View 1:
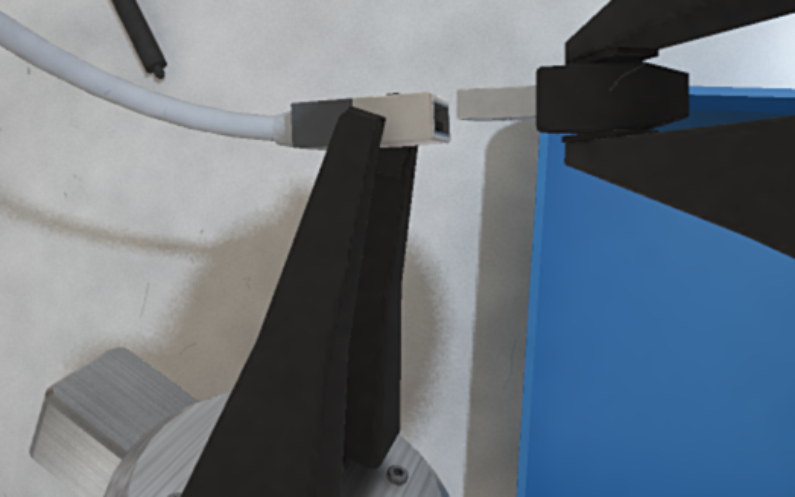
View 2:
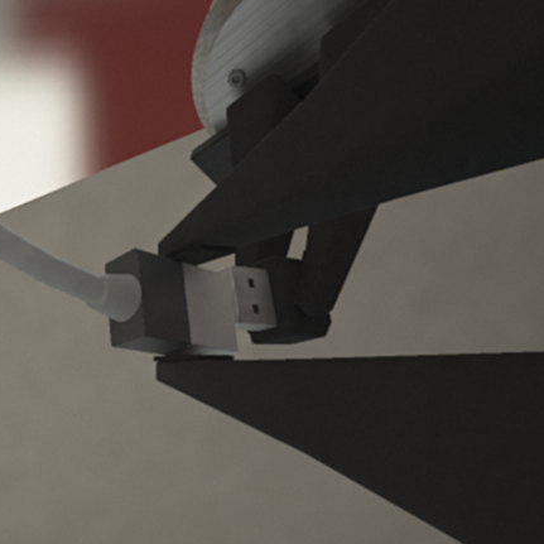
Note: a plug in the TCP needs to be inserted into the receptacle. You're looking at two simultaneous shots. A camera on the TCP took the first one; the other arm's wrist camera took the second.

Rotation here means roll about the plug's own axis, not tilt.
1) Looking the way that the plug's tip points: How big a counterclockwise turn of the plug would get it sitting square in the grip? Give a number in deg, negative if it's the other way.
-2.6

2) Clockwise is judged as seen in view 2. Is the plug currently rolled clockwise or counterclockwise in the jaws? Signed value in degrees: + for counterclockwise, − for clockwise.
-2.6
